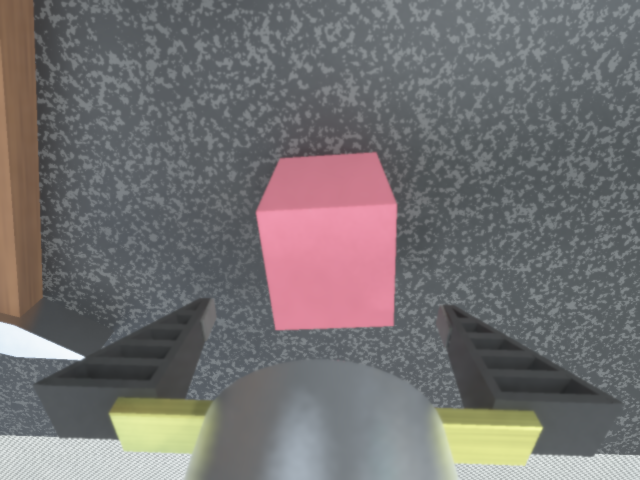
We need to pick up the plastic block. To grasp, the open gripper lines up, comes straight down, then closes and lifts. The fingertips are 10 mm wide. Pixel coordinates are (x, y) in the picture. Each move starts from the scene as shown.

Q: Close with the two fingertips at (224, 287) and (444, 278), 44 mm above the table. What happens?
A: It's held firmly, and lifts cleanly.

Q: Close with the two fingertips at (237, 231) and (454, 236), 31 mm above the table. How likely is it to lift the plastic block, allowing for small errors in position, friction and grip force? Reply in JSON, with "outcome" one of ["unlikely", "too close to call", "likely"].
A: {"outcome": "likely"}

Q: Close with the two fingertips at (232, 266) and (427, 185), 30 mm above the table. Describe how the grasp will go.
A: It's held firmly, and lifts cleanly.

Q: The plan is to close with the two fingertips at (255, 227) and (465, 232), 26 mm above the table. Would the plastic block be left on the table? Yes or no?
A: No

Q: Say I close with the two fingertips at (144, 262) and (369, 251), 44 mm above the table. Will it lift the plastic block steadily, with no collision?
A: No

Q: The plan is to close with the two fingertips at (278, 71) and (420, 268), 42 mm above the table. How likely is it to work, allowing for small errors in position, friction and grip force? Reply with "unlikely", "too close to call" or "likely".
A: unlikely

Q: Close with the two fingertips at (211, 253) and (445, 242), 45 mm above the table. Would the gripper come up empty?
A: No

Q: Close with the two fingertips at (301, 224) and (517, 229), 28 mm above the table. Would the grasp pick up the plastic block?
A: No

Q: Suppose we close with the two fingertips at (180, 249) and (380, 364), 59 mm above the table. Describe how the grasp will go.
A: It slips out as the fingers close.

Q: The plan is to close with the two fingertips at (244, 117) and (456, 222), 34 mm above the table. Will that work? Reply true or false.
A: false

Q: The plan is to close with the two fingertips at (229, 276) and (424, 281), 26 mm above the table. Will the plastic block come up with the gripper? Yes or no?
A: Yes
